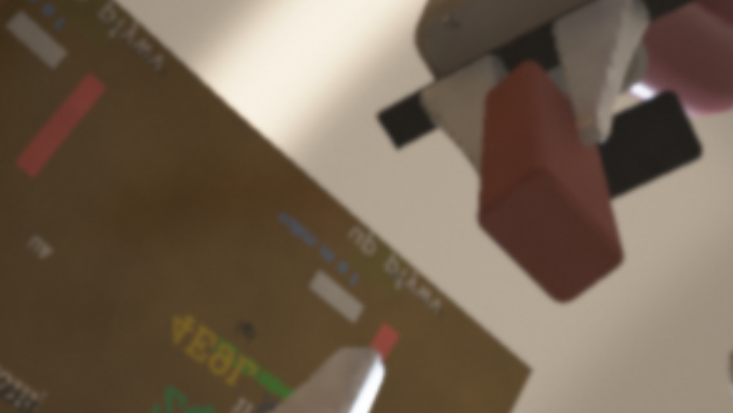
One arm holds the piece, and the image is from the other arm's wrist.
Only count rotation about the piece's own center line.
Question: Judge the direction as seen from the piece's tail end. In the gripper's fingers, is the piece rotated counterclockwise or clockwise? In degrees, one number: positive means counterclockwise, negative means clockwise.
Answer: -13
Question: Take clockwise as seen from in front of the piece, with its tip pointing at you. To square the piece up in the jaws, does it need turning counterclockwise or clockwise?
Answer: clockwise
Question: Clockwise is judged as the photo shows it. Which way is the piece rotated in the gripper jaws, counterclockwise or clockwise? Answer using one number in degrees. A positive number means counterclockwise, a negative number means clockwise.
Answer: 13
